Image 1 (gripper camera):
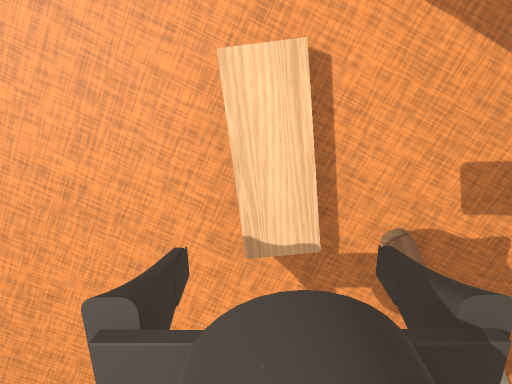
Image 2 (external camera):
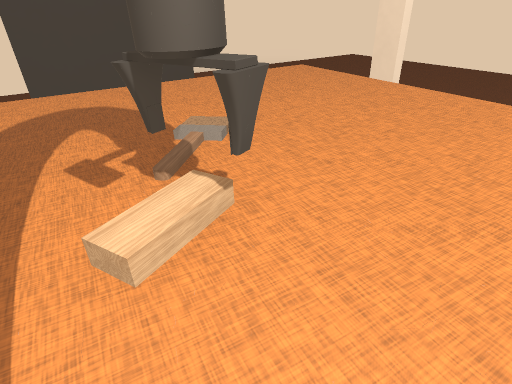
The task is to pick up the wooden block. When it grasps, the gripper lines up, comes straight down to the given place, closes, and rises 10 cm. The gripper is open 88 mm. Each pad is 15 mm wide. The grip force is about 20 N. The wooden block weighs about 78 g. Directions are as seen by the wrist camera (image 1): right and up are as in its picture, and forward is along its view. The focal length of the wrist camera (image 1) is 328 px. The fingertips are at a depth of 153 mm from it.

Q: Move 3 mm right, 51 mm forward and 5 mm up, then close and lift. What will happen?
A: It's held firmly, and lifts cleanly.

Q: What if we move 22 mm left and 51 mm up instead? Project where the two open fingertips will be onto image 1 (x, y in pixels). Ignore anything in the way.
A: (141, 152) and (330, 150)

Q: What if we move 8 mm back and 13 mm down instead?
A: (184, 294) and (384, 293)

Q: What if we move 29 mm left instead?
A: (126, 261) and (315, 260)

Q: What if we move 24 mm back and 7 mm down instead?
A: (175, 292) and (399, 291)
